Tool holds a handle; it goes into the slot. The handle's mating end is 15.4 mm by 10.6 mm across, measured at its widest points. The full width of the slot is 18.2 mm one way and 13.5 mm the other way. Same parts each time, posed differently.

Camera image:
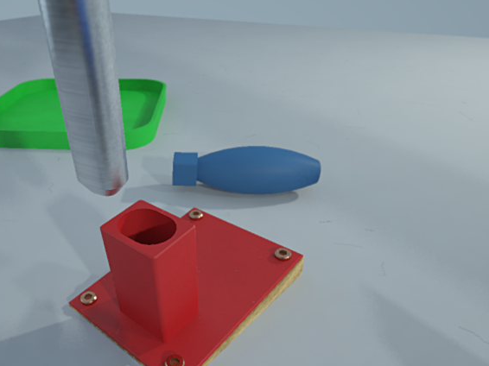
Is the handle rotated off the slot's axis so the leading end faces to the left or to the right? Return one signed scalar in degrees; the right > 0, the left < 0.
-3

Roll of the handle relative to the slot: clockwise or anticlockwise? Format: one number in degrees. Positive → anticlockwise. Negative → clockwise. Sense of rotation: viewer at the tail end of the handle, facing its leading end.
16

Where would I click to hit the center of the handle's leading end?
(104, 188)

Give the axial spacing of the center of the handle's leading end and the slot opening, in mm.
7 mm

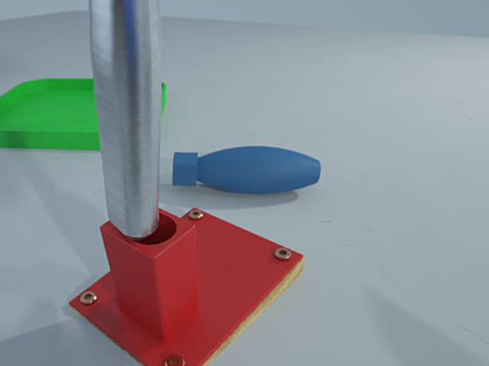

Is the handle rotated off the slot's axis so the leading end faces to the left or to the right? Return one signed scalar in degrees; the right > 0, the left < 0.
-6

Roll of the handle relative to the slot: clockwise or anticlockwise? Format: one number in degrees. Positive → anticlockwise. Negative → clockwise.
-7

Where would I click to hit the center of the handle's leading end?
(133, 229)

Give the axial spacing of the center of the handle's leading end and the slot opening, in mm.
1 mm

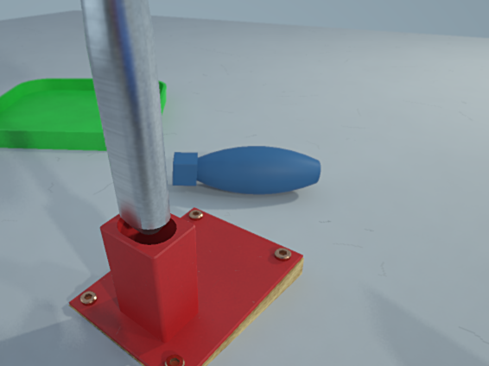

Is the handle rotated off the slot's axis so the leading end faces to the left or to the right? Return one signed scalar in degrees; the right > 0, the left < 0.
0

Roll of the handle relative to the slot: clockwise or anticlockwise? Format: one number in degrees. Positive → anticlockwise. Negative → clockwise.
0

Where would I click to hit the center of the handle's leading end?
(146, 225)

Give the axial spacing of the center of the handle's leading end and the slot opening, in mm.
0 mm

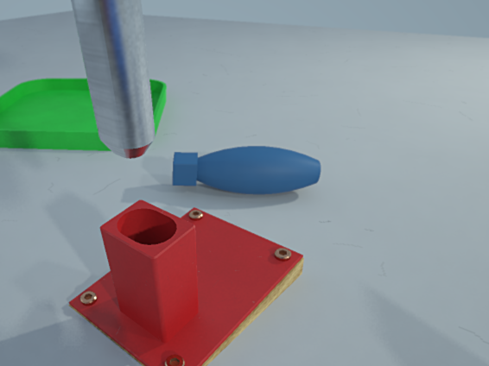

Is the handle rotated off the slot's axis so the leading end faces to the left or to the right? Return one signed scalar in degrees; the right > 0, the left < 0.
0

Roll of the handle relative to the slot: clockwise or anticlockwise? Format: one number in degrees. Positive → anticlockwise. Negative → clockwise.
0

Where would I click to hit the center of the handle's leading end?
(129, 150)

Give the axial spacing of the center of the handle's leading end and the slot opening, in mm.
21 mm

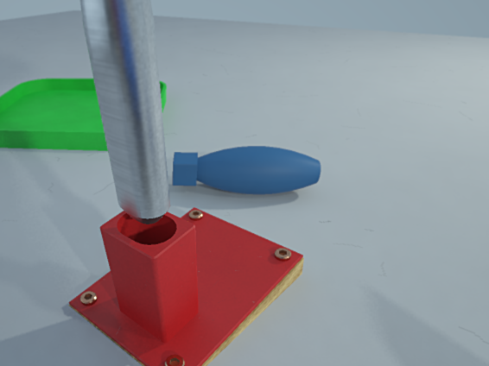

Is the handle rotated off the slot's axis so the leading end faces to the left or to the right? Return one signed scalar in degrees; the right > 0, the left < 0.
0

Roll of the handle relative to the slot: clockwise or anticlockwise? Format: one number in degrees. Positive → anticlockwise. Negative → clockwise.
0

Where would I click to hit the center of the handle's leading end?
(145, 215)

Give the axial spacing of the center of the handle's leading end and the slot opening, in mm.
4 mm

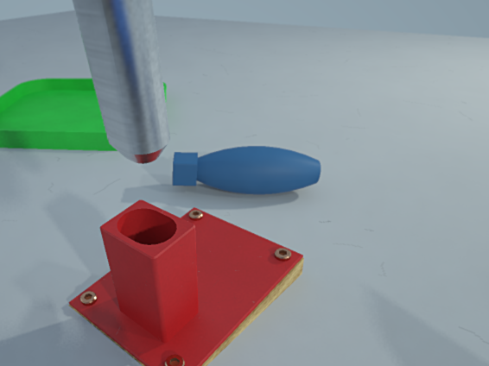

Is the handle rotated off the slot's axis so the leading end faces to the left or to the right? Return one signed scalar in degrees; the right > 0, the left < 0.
3

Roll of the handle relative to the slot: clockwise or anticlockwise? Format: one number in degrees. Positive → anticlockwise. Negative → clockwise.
-3

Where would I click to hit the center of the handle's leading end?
(141, 153)

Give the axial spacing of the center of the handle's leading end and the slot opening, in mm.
25 mm

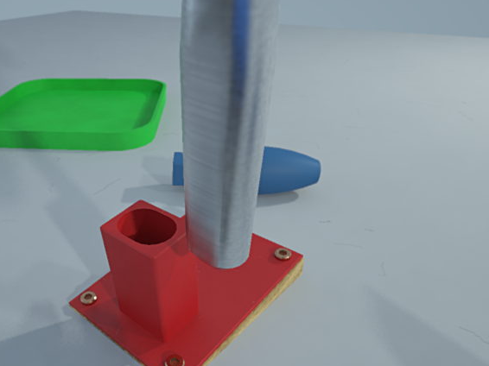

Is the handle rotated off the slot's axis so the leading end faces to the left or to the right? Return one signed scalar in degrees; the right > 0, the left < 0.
-1

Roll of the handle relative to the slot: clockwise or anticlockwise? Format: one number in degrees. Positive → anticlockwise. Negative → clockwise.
0

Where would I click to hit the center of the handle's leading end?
(216, 257)

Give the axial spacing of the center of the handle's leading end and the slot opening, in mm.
2 mm

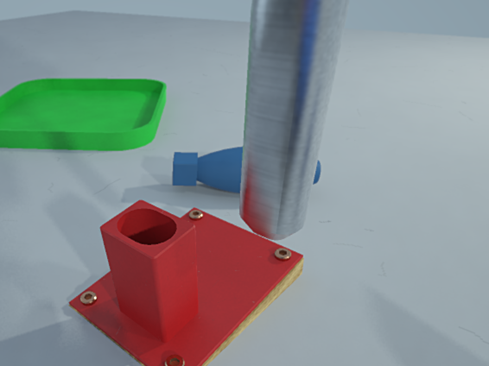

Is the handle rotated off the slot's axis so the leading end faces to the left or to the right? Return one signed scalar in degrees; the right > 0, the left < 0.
0

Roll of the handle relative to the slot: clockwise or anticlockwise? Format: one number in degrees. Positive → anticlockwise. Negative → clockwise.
2

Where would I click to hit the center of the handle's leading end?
(269, 229)

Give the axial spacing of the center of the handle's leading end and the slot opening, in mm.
5 mm
